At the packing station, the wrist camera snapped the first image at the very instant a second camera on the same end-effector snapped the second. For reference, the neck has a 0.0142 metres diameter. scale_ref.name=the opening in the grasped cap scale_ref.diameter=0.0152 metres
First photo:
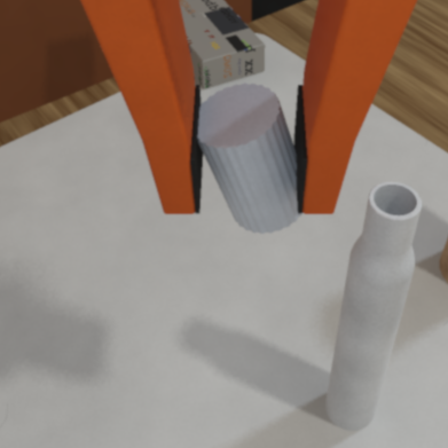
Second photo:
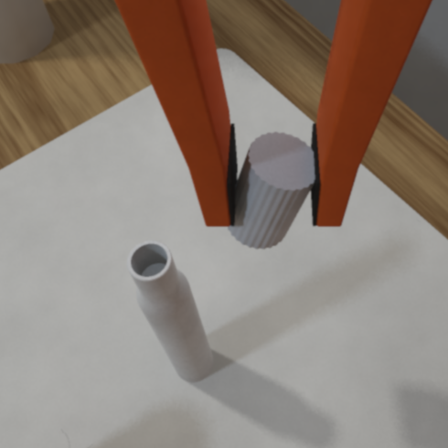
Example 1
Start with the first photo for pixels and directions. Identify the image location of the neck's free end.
[395, 199]
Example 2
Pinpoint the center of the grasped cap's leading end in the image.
[269, 201]
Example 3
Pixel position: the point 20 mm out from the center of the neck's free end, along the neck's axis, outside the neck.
[407, 144]
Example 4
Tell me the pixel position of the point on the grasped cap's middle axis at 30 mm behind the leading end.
[236, 117]
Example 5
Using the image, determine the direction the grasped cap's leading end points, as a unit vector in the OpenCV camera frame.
[0.27, 0.65, 0.71]
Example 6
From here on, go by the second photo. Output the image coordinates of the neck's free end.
[149, 259]
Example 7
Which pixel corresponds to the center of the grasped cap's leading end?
[256, 221]
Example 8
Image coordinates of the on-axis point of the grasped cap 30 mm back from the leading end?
[283, 161]
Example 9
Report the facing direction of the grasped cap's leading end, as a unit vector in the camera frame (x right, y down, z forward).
[-0.27, 0.57, 0.77]
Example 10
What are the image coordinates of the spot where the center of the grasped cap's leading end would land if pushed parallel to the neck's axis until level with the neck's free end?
[257, 234]
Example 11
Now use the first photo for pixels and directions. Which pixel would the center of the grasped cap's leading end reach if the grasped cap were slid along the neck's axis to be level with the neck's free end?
[268, 224]
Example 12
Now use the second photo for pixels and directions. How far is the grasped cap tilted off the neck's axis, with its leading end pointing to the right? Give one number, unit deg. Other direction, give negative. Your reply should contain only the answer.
-16.0
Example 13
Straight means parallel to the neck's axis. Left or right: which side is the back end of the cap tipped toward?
Right
